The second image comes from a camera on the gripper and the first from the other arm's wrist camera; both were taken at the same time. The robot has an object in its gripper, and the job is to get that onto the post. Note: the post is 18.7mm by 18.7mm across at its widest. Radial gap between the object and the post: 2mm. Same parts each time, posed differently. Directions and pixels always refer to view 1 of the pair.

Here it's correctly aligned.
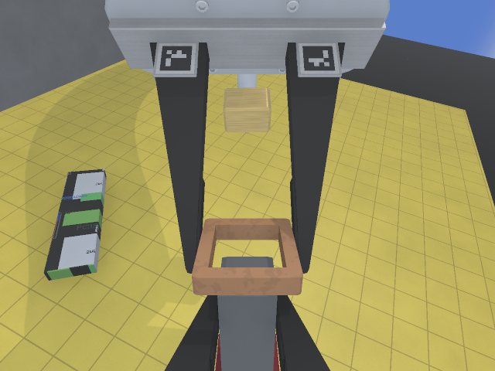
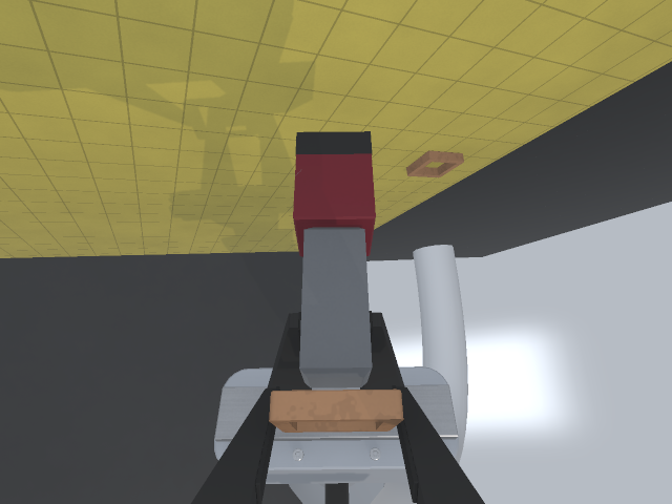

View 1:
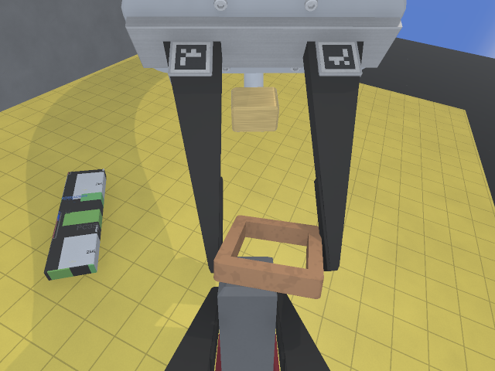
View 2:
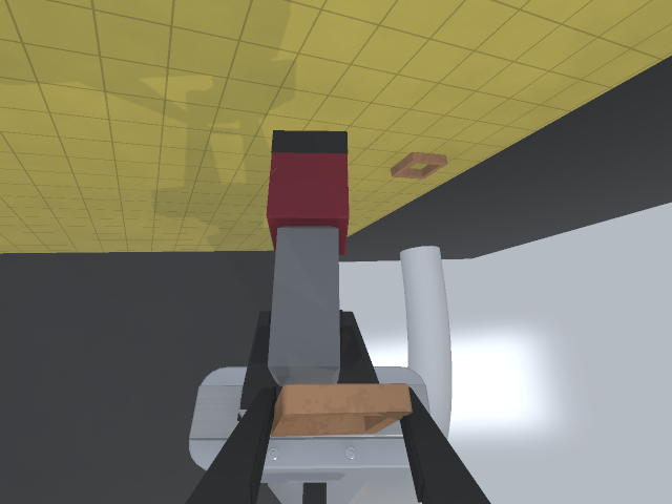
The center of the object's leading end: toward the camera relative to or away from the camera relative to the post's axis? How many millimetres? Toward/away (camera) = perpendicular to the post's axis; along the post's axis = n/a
away, 0.6 mm
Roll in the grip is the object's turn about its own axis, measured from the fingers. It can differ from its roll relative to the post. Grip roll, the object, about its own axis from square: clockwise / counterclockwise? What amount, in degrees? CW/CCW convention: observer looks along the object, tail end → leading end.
clockwise, 13°
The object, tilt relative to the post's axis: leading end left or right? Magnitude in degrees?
left, 3°
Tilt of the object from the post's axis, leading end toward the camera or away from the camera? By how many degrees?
toward, 4°
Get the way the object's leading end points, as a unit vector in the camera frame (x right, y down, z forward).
[-0.05, 0.93, 0.35]
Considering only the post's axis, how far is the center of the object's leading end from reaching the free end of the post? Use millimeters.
4.7 mm

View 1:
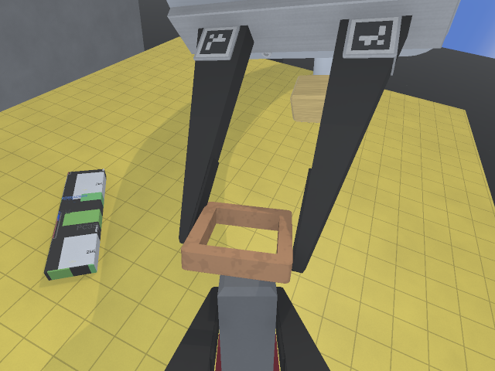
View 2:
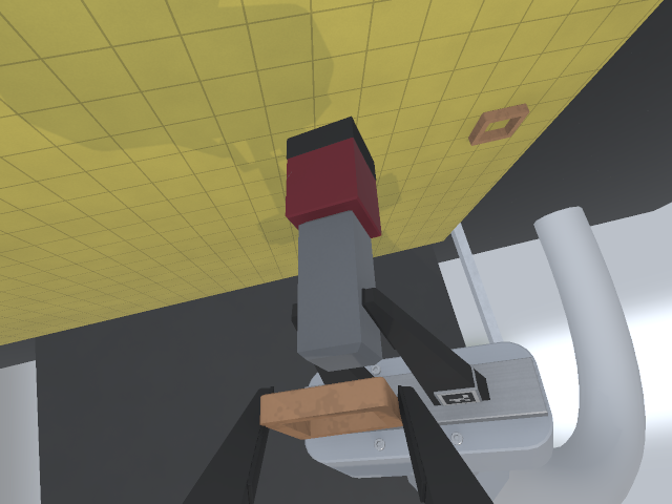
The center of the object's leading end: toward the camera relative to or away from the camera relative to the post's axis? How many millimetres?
away, 1.1 mm
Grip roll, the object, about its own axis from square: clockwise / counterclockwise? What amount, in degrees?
counterclockwise, 15°
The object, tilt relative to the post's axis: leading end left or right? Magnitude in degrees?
left, 3°
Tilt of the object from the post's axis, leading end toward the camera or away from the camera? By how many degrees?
toward, 1°
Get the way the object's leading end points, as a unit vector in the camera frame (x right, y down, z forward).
[-0.06, 0.92, 0.39]
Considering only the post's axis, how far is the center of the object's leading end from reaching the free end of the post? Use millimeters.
9.7 mm

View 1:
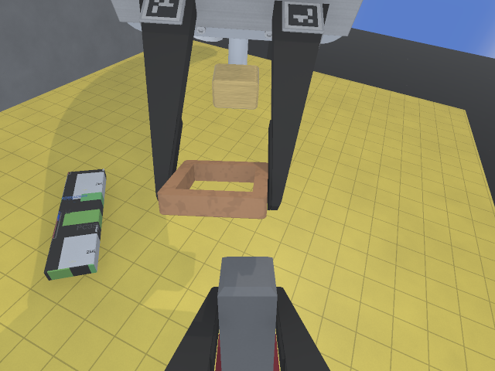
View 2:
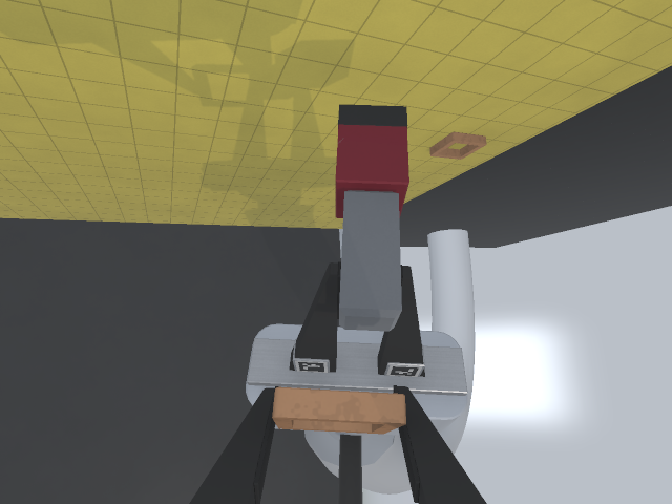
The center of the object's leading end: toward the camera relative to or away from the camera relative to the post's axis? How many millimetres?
away, 9.9 mm
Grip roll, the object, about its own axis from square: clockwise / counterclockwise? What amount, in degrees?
clockwise, 4°
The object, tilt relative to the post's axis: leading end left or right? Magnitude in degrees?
left, 1°
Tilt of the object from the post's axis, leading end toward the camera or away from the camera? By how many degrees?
toward, 2°
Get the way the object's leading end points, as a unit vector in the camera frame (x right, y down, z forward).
[-0.01, 0.92, 0.38]
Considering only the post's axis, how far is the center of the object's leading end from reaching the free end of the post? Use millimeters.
24.1 mm
